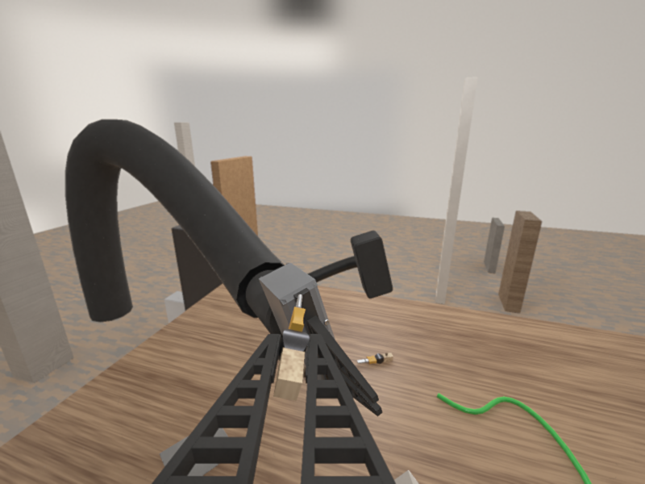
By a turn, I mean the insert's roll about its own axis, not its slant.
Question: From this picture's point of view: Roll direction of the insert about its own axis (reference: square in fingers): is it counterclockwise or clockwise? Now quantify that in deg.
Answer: clockwise, 15°
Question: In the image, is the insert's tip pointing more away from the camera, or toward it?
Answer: away
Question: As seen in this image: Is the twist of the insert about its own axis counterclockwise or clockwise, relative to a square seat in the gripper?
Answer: clockwise
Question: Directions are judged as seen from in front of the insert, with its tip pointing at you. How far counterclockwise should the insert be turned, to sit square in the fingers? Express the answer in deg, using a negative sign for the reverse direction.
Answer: -15
